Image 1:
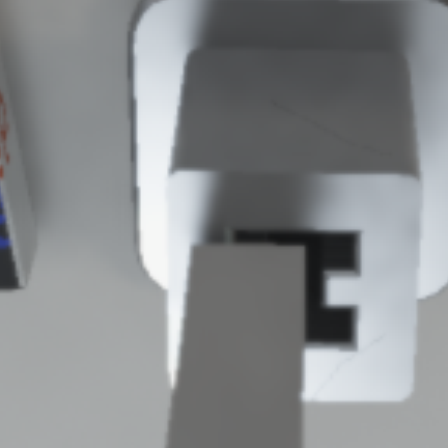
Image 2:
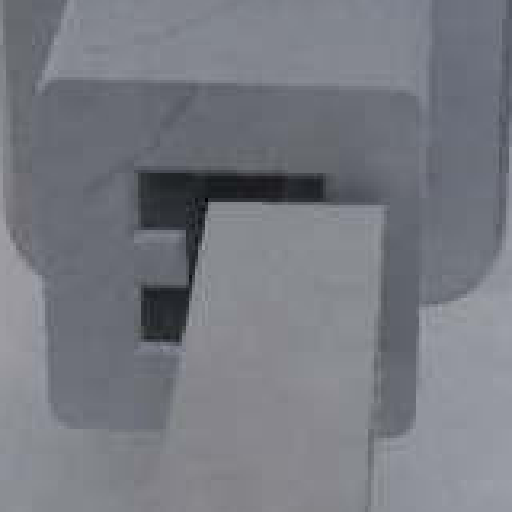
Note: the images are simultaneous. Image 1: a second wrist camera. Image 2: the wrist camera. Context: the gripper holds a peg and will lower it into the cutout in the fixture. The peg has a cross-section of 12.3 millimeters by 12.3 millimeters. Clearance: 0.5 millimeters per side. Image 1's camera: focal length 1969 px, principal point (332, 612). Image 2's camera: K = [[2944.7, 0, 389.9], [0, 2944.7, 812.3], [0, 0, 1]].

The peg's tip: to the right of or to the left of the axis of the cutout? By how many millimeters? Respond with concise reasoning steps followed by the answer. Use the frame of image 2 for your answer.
Tip at (296, 283), cutout at (231, 265)
Gap along the axis ≈ 2.2 mm
Pushed straight in, it lands at (298, 270)
Its miss has a component of 67.0 px to the right
Scale that way ≈ 13.84 px/mm
Offset = 67.0 / 13.84 = 4.8 mm
Final answer: 4.8 mm right
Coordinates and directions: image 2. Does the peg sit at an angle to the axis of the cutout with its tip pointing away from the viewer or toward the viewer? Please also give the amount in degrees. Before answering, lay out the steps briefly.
If it were straight, the peg would be seen about 25° from end-on
It's seen about 25° from end-on
Its tail end leans 25 - 25 = 0°
Final answer: 0 deg
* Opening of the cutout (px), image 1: (293, 290)
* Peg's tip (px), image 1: (248, 296)
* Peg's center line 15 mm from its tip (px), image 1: (244, 362)
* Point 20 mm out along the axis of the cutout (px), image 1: (291, 379)
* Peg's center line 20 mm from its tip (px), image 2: (280, 413)
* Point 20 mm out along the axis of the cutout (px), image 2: (210, 392)
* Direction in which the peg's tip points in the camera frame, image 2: [0.03, -0.58, 0.82]
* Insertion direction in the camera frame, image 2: [0.03, -0.58, 0.82]
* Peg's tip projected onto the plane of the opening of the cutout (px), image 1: (248, 287)
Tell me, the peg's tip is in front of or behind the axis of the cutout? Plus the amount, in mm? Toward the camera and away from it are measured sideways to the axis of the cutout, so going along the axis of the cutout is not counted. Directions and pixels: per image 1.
0.1 mm in front
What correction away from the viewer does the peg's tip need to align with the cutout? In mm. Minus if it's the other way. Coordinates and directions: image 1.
0.1
